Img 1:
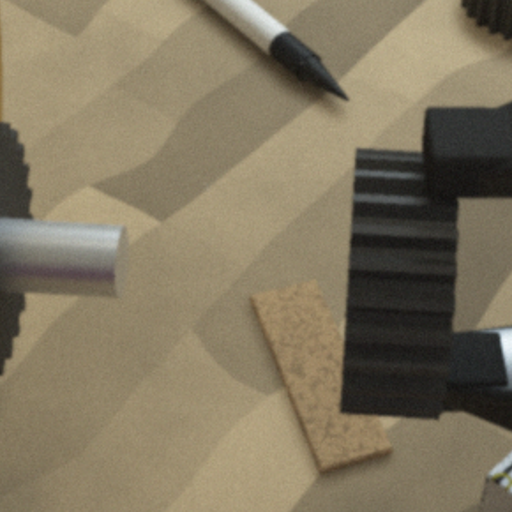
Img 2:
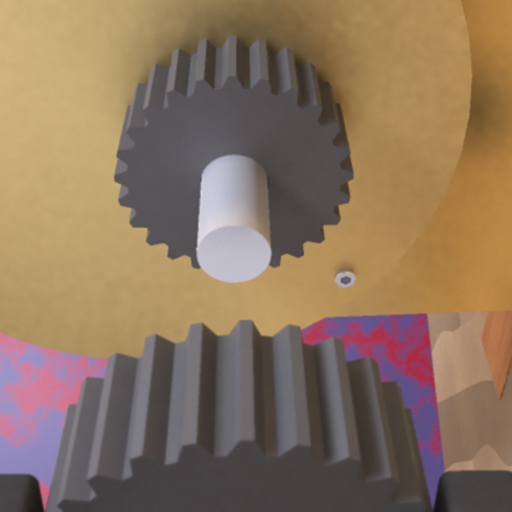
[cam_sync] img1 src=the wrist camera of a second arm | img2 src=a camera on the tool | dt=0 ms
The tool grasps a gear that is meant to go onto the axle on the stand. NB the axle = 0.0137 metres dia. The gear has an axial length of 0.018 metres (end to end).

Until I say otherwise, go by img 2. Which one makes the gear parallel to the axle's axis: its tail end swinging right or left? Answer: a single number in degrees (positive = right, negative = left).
0
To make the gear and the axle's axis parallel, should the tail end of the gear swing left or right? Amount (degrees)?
0°
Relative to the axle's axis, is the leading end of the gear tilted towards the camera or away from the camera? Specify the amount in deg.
0°
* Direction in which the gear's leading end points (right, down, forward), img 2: [-0.02, -0.59, 0.81]
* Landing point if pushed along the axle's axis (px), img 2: (239,255)
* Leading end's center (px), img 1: (347,279)
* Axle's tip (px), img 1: (122,262)
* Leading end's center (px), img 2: (239,445)
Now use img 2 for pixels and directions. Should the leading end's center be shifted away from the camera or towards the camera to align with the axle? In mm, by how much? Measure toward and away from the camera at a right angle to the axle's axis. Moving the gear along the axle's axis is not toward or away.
Towards, 0.1 mm
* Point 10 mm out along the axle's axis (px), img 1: (175,265)
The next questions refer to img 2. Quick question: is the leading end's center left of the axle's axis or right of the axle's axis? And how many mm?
Right, 0.9 mm
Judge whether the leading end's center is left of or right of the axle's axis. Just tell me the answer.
Right
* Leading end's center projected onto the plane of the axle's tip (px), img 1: (122,265)
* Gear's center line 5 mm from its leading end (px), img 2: (239,475)
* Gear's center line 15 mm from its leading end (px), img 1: (427,284)
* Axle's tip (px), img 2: (234,254)
